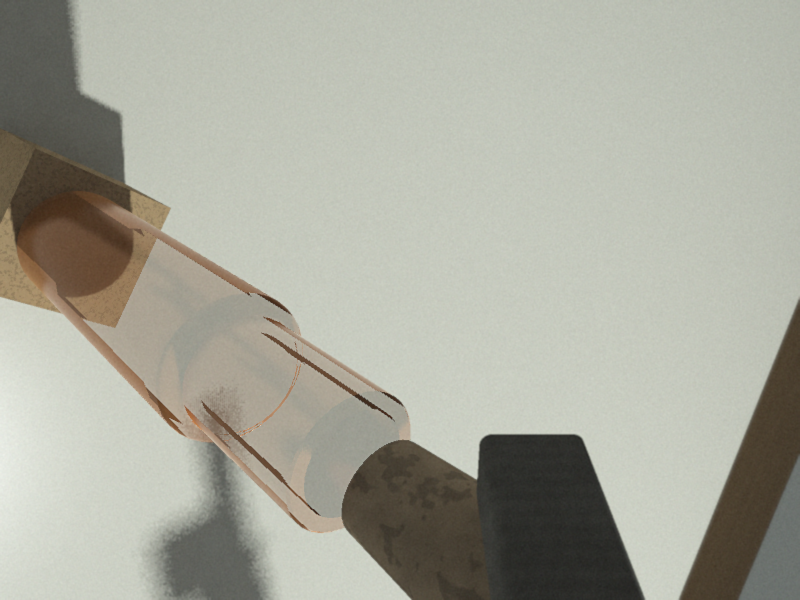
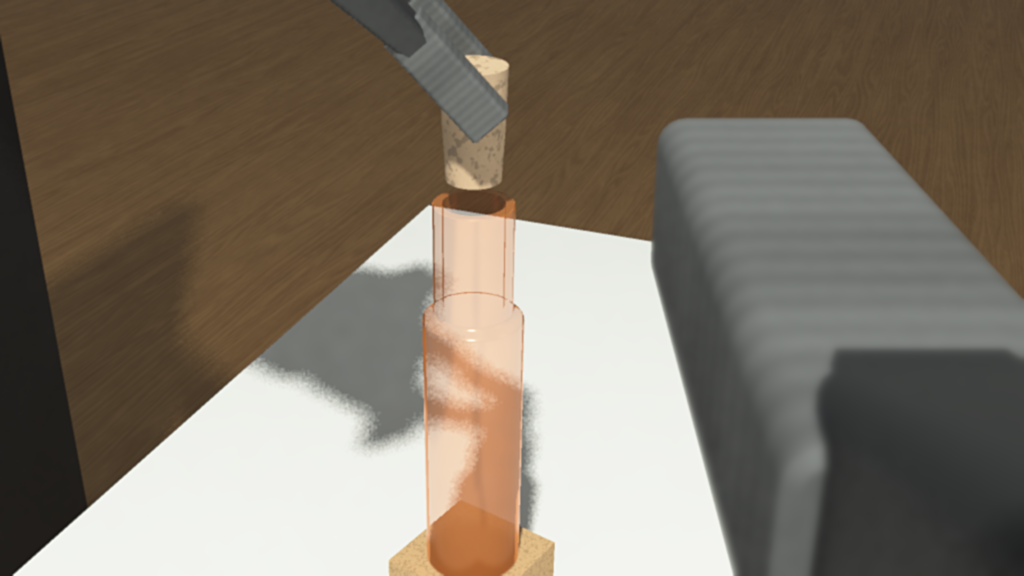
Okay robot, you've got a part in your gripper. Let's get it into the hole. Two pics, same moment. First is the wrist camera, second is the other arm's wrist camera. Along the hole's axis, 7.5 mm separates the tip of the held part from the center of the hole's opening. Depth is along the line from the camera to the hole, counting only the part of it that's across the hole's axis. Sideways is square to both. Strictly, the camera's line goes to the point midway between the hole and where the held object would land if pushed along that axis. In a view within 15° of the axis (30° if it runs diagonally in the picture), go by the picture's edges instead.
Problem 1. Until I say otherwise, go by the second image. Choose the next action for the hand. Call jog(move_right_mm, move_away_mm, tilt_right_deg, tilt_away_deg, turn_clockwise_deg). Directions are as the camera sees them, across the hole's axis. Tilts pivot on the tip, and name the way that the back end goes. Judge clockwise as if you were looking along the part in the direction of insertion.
jog(0.1, 0.0, 0, 0, 0)
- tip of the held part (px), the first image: (385, 488)
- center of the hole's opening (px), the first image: (354, 464)
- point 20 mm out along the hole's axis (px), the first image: (445, 536)
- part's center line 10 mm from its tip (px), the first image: (431, 526)
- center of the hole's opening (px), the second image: (473, 203)
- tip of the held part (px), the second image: (473, 178)
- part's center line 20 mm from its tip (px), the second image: (473, 111)
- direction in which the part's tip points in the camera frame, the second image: [-0.02, 0.89, 0.46]
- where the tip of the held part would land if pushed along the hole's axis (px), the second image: (473, 203)
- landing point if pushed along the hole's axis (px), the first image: (353, 464)
